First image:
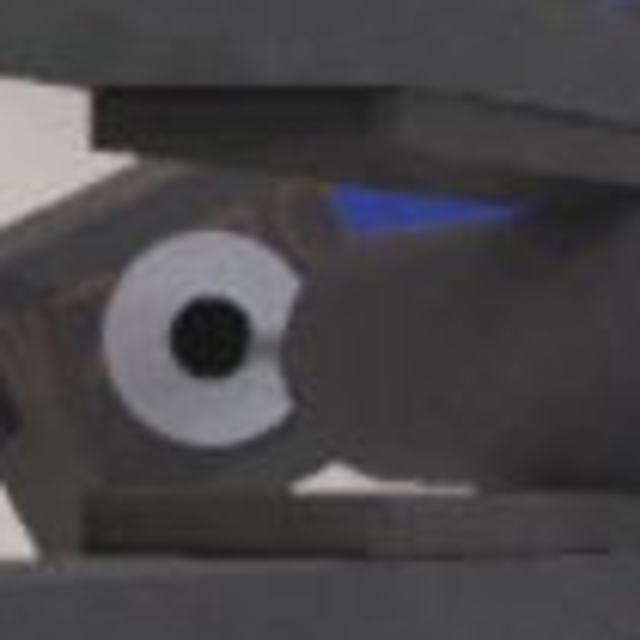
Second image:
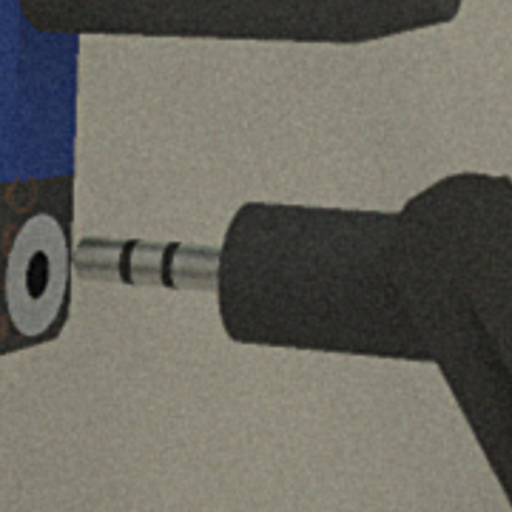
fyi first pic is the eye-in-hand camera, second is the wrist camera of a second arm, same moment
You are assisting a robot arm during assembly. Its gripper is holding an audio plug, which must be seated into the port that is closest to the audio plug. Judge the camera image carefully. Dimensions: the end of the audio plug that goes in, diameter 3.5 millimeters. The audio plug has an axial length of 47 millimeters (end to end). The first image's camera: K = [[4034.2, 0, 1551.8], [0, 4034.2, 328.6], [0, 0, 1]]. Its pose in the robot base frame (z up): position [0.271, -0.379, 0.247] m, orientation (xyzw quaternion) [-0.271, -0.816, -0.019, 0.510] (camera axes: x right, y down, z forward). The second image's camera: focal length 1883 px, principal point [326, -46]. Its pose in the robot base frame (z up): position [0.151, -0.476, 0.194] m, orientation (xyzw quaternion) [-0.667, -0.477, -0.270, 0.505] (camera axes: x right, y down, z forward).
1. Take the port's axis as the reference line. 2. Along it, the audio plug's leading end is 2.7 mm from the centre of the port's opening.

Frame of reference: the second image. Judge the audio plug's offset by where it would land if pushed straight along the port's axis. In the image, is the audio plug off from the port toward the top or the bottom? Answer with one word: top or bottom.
top

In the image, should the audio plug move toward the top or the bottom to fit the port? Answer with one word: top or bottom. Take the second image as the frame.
bottom
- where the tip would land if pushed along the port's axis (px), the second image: [49, 254]
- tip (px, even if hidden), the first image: [281, 359]

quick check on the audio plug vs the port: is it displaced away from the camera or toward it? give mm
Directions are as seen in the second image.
away from the camera, 1.6 mm

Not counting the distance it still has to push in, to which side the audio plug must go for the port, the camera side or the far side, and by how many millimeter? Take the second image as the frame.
To the camera side, 1.6 mm.
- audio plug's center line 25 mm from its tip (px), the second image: [384, 284]
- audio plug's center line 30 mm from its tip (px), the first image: [577, 349]
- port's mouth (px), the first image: [211, 338]
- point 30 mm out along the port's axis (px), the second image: [405, 308]
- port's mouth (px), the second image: [37, 274]
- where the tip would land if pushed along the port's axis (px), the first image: [257, 360]
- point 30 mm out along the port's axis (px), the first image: [495, 321]
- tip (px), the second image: [80, 257]
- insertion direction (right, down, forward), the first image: [-0.62, 0.02, 0.79]
